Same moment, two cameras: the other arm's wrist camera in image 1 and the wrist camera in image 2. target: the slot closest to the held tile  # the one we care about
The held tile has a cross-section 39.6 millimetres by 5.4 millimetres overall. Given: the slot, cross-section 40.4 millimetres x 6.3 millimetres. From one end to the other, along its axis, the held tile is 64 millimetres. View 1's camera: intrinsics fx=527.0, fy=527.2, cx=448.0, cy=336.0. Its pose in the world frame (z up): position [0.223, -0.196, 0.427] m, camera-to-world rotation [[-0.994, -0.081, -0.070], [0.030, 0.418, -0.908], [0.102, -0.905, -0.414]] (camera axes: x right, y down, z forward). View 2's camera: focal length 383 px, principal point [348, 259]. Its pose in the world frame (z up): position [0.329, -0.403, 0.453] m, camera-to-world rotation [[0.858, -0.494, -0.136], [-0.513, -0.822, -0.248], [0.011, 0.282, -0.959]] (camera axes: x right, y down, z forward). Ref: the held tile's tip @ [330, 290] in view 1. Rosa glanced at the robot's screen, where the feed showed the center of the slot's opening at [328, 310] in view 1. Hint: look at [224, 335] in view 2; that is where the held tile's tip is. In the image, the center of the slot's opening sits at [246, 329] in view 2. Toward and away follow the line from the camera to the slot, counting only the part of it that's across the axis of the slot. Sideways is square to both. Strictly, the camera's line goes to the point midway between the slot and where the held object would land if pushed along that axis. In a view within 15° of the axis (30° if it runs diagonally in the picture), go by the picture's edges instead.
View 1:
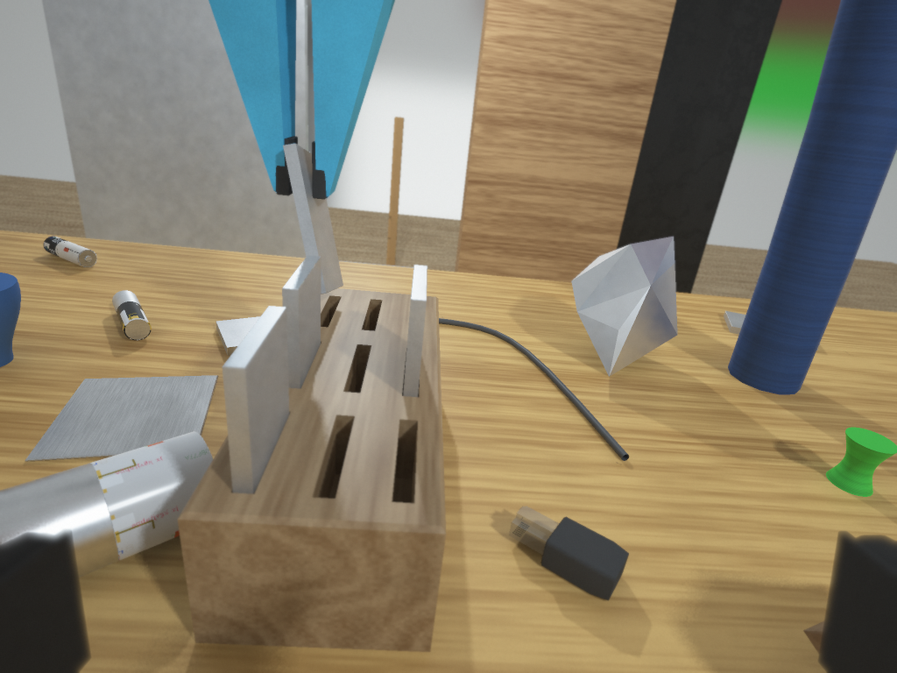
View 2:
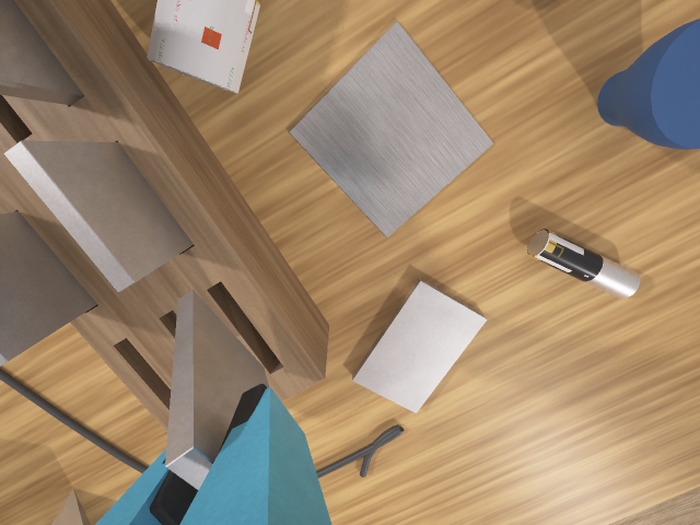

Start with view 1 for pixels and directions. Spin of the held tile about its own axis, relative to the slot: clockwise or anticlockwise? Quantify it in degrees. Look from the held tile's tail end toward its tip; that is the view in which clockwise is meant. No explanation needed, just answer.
1° clockwise
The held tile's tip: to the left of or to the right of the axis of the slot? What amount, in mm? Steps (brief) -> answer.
Tip at [330, 290], slot at [328, 310]
Gap along the axis ≈ 12.7 mm
Pushed straight in, it lands at [329, 314]
Its miss has a component of 0.8 px to the right
Scale that way ≈ 2.09 px/mm
Offset = 0.8 / 2.09 = 0.4 mm
Final answer: 0.4 mm right
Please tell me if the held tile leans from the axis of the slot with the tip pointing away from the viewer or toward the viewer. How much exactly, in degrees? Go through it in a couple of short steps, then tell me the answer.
If it were straight, the held tile would be seen about 70° from end-on
It's seen about 87° from end-on
Its tail end leans 87 - 70 = 17° away from the viewer, so its tip points toward the viewer
Final answer: 17° toward
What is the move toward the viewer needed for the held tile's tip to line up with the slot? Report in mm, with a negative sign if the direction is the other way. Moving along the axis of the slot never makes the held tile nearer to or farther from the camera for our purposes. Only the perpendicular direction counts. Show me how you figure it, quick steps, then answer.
View 1: tip at [330, 290], slot at [328, 310]
View 2: tip at [224, 335], slot at [246, 329]
Let g be the gap along the axis, d the offset away from view 1's camera, and s the offset to the right in view 1
s ≈ 0.4 mm
In view 1 it looks 9.6 mm out along the axis: 0.92 g + 0.38 d = 9.6
In view 2 it looks -5.5 mm across the axis (right is positive): 0.94 d - 0.35 s = -5.5
Solving: g = 12.8 mm, d = -5.7 mm
Final answer: -5.7
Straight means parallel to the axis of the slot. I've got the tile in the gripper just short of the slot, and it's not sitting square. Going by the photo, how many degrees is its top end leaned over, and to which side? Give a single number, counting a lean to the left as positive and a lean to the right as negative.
12°
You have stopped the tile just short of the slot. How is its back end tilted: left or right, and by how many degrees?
Left, 12°
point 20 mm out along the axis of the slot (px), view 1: [329, 271]
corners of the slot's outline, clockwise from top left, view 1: [329, 295], [341, 296], [328, 327], [314, 326]
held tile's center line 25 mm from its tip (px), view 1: [319, 237]
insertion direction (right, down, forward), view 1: [-0.10, 0.90, 0.41]
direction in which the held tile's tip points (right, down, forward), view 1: [0.16, 0.97, 0.18]
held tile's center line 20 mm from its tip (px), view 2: [229, 371]
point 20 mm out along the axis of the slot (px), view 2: [231, 358]
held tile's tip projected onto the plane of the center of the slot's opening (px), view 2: [234, 319]
